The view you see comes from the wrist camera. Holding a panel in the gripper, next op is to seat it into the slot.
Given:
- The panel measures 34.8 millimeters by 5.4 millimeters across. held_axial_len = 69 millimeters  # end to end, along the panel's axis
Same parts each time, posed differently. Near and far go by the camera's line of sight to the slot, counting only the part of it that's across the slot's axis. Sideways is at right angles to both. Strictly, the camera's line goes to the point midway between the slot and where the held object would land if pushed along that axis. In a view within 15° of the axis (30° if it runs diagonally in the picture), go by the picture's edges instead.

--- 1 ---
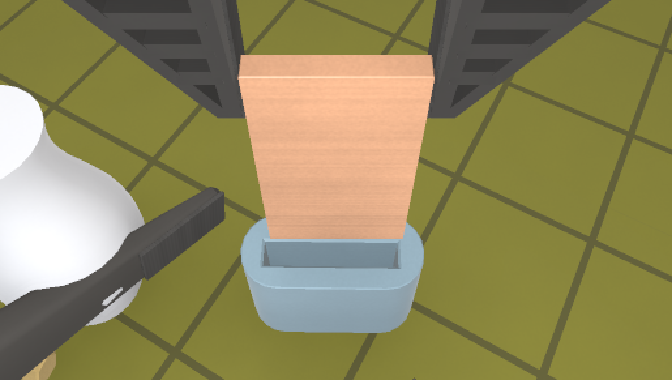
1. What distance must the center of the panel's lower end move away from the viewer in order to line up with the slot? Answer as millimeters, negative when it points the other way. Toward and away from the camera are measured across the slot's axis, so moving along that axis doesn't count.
-3.7

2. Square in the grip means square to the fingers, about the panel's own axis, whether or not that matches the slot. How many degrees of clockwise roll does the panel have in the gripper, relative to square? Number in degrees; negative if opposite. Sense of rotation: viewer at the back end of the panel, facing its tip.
0

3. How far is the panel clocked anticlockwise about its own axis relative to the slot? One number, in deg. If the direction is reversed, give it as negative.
1
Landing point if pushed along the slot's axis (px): (336, 240)
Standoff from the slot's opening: 6.9 mm

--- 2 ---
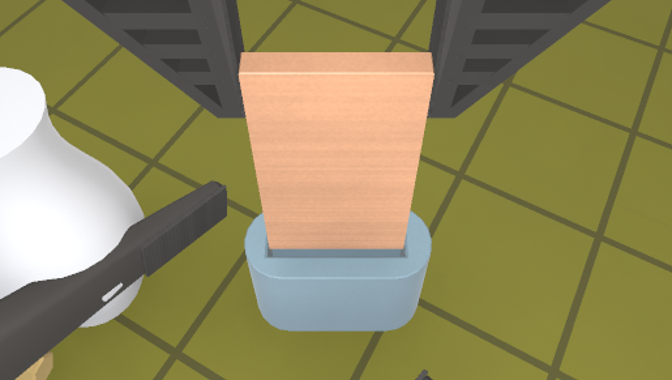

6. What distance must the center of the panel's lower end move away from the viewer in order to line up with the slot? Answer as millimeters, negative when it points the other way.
0.0

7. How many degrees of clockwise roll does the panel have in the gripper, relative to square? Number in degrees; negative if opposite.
0

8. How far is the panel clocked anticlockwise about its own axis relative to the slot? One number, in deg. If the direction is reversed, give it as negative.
0
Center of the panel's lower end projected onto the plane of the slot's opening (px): (336, 243)
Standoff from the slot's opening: 2.3 mm

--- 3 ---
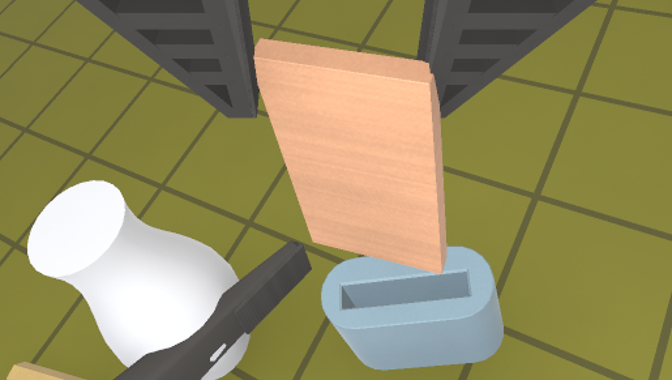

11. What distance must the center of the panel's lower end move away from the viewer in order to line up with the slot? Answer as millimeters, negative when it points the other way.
-2.0

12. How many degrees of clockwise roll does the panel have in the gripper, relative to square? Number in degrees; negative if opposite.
20

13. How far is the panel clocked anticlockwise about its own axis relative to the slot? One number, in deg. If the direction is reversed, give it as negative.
-19
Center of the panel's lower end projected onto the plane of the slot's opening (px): (396, 285)
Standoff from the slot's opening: 23.5 mm

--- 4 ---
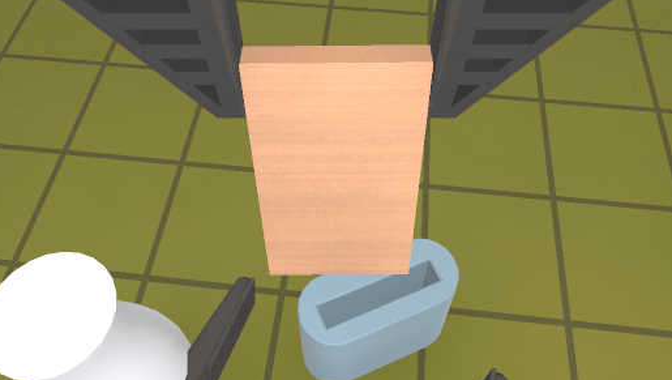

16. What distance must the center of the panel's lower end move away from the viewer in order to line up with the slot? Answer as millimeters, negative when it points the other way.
5.4

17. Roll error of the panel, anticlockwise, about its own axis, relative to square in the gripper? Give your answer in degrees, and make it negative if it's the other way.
0

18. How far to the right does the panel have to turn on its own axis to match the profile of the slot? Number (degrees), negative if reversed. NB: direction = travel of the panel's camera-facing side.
23
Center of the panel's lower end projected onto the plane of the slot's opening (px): (338, 306)
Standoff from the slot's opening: 27.2 mm

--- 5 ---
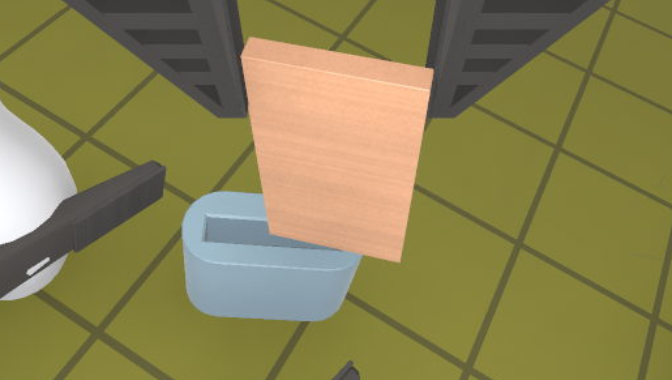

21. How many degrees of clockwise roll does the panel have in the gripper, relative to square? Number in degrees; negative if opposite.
14

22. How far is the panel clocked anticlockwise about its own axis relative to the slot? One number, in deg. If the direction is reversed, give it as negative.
-14
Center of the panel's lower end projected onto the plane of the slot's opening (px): (333, 246)
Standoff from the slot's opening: 4.5 mm
